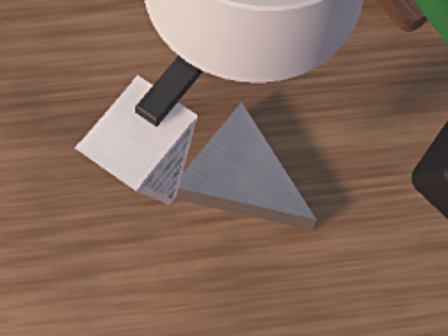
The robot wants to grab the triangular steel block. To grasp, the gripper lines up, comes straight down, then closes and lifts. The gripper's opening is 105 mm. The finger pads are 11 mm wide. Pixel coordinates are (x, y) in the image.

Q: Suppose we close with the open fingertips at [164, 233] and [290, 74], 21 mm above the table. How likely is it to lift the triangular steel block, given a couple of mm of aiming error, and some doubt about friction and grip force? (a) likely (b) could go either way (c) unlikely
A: c
